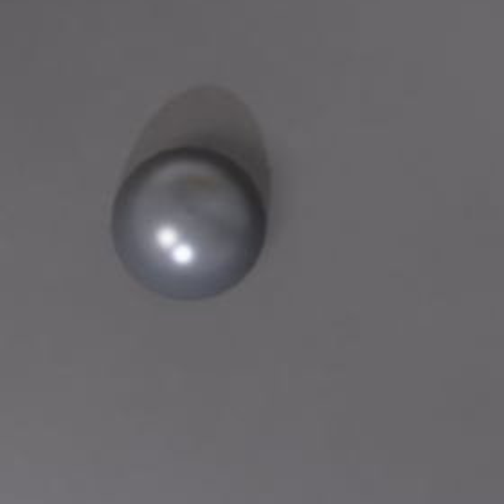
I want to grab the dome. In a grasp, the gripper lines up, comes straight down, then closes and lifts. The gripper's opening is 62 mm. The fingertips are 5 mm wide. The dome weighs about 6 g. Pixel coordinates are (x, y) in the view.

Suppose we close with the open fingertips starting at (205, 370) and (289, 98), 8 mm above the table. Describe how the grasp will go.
It slips out as the fingers close.
